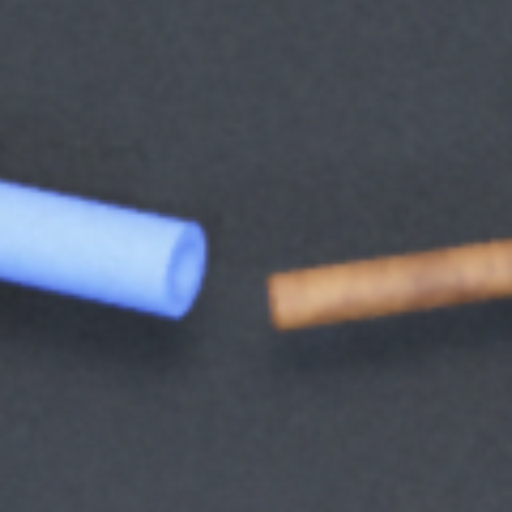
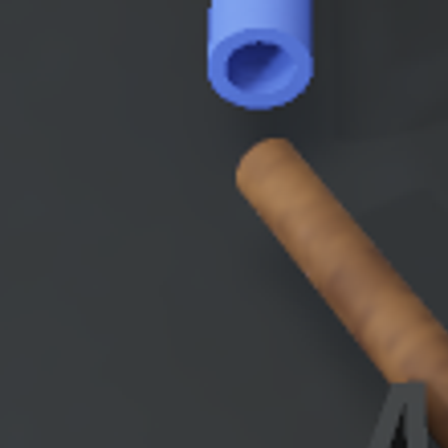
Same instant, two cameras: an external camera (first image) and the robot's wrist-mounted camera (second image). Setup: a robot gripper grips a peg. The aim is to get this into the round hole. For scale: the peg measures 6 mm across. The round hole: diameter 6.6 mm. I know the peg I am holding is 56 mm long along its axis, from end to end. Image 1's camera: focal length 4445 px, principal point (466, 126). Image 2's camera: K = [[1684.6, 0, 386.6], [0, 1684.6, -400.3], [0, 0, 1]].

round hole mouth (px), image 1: (184, 270)
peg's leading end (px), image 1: (270, 303)
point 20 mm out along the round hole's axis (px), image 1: (358, 309)
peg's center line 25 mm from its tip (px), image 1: (503, 268)
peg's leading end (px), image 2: (260, 161)
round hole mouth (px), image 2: (259, 68)
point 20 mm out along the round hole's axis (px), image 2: (257, 233)
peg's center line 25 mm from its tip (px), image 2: (423, 363)
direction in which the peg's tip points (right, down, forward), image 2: [-0.57, -0.41, 0.71]
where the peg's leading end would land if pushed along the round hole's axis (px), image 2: (262, 86)
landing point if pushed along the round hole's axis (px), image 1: (187, 285)

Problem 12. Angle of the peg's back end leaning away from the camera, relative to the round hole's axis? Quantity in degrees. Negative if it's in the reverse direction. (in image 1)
25

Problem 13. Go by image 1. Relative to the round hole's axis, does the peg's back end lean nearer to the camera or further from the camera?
further

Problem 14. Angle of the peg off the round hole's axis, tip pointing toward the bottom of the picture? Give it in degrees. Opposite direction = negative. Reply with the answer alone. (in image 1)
21

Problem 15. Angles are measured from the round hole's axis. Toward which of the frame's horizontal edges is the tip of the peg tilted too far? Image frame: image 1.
Toward the bottom edge

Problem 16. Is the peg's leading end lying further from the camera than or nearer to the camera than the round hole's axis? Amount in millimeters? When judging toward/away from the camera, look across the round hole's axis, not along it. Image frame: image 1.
further, 2 mm

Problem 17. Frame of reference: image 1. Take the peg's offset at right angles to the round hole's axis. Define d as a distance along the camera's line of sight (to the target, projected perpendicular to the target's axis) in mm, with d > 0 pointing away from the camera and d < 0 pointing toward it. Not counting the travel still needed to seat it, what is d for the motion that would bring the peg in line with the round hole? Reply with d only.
-2
